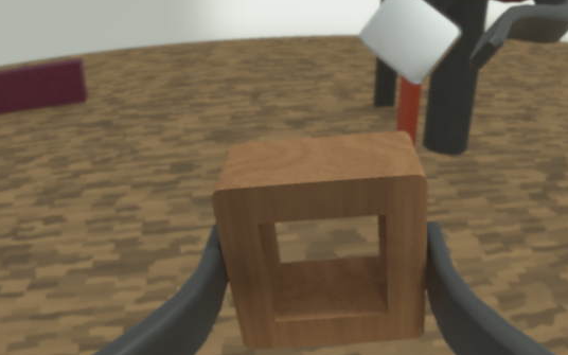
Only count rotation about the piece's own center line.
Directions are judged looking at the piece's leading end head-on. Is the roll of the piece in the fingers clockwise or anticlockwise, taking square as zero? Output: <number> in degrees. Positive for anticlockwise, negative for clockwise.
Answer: -4.3
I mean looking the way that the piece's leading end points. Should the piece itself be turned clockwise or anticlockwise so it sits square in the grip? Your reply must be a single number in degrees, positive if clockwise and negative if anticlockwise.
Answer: +4.3
